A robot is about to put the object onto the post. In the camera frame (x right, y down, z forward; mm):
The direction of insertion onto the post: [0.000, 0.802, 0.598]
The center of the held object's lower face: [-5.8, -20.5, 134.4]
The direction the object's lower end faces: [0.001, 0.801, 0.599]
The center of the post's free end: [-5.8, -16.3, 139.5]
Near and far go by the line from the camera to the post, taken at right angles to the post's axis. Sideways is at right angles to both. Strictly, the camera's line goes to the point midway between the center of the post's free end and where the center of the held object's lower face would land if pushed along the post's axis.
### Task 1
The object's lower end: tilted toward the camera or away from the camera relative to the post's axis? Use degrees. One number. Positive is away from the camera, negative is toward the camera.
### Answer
0

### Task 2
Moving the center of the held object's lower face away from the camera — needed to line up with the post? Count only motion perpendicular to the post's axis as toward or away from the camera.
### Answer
yes

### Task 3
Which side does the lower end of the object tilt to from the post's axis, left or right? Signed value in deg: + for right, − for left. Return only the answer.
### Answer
0

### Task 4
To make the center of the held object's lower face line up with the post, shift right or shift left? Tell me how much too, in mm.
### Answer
right, 0.1 mm
